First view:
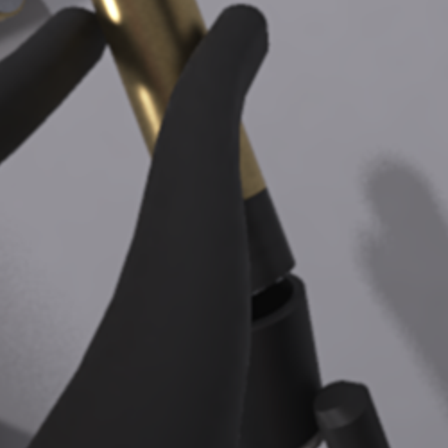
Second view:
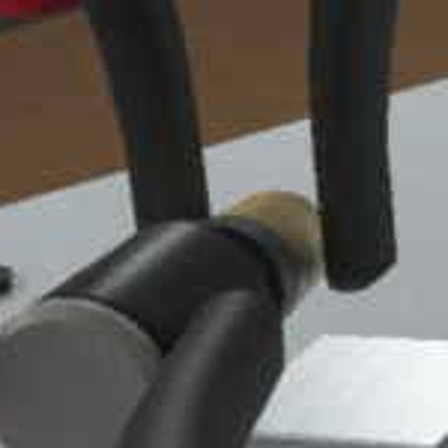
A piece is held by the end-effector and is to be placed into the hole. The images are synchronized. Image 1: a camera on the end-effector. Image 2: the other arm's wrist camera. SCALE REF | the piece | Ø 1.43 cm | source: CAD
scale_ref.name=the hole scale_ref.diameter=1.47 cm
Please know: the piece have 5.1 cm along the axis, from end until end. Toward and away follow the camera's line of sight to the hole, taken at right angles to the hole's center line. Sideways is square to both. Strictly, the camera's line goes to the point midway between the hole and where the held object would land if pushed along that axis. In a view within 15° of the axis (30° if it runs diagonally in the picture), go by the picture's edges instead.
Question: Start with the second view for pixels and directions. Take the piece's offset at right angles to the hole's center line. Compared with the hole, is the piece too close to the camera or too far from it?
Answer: Too close

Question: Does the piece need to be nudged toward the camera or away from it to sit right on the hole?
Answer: Away from it

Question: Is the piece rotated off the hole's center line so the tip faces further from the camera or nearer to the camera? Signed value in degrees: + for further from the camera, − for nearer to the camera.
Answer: -19.4

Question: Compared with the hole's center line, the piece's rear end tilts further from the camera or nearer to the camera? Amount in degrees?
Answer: further, 19.4°

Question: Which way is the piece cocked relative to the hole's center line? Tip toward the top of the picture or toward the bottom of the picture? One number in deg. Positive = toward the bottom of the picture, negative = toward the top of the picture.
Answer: -0.3

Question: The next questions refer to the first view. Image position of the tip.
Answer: (252, 285)

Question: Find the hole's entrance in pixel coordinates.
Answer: (245, 298)

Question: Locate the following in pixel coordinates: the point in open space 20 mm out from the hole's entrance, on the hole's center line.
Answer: (222, 175)

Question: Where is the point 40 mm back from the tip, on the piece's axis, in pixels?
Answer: (157, 36)

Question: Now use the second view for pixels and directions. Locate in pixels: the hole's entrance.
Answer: (189, 306)

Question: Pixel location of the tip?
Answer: (213, 295)

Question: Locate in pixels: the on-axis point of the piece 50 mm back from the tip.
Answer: (277, 244)

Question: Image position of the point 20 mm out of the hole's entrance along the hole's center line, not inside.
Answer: (266, 244)

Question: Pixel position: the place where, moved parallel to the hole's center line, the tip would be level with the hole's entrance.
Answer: (203, 303)

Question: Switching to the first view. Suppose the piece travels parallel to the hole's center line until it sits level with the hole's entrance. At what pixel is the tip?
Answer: (254, 299)

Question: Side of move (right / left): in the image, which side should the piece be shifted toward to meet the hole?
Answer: Left

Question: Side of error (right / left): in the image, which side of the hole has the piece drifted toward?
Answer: Right
